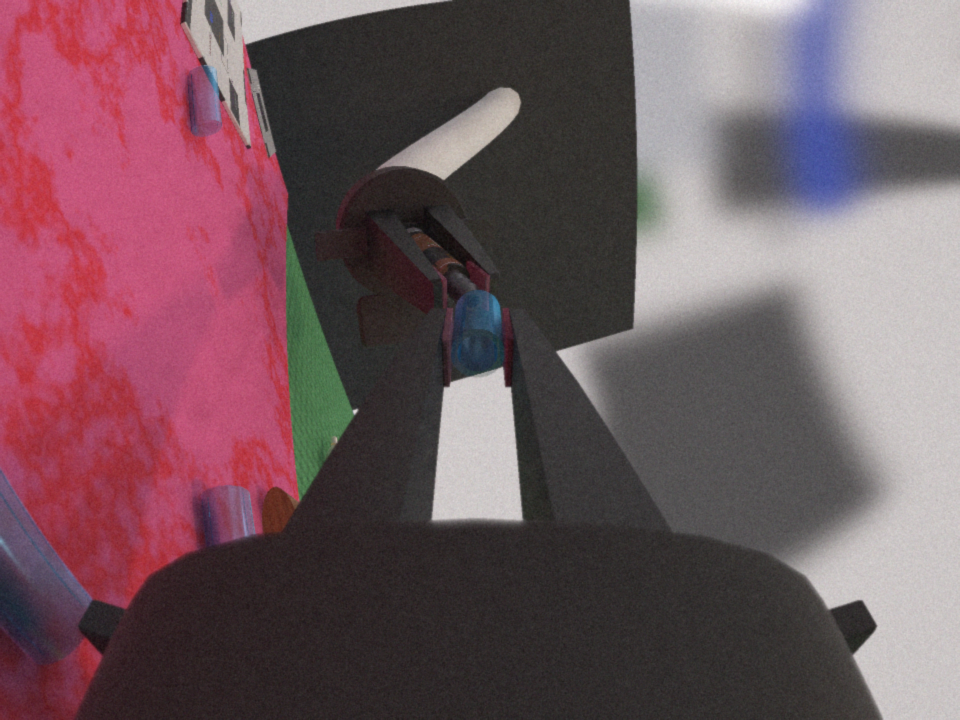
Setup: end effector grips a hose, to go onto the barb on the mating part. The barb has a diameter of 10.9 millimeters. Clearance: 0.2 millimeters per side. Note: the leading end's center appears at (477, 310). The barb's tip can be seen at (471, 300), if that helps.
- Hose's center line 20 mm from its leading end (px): (477, 334)
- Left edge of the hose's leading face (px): (455, 310)
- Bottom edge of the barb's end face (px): (472, 311)
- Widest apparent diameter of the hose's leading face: 44 px
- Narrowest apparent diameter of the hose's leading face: 41 px
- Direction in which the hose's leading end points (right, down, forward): [-0.02, -0.46, 0.89]
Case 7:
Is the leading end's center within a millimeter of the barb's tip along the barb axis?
No
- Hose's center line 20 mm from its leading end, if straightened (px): (499, 332)
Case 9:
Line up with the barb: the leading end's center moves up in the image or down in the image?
Down
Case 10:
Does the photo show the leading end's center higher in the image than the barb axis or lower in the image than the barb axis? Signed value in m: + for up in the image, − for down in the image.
0.002
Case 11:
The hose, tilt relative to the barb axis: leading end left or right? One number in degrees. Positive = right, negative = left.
19
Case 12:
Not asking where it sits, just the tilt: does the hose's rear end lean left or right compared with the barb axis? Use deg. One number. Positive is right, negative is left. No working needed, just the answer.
-19
